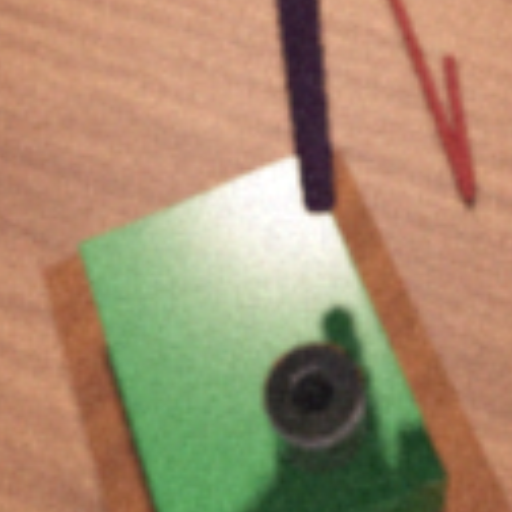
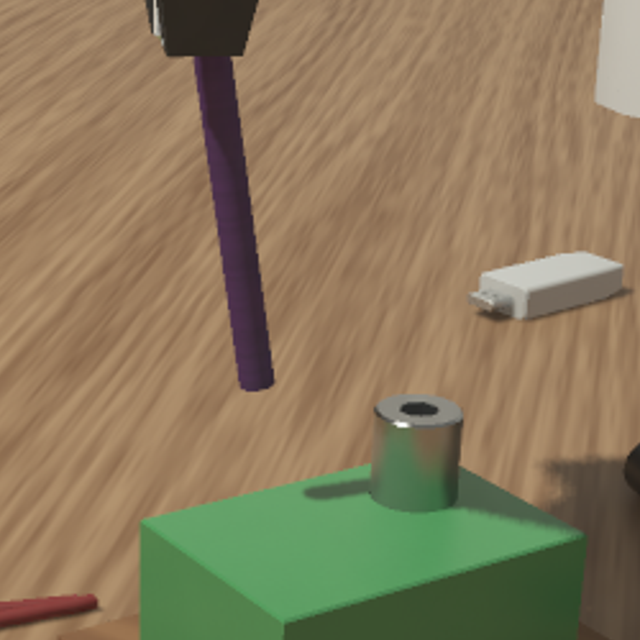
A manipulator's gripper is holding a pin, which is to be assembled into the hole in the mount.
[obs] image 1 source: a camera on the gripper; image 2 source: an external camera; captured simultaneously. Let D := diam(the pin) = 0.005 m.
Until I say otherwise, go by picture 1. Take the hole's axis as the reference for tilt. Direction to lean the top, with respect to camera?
Toward the camera.
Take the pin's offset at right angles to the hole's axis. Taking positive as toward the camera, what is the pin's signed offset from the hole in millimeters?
-22.7 mm
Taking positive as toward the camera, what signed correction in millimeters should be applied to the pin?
+22.7 mm
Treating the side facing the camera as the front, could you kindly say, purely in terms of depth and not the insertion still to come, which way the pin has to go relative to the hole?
Toward the front
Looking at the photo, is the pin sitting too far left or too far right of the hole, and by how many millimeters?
Too far right, 4.9 mm
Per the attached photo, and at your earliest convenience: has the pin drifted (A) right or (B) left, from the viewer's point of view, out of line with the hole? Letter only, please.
A
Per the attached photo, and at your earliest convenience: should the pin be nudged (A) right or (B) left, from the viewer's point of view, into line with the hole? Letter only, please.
B
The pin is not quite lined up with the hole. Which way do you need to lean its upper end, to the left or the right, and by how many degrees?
To the left, 2°
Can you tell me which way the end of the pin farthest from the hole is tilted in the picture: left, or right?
Right
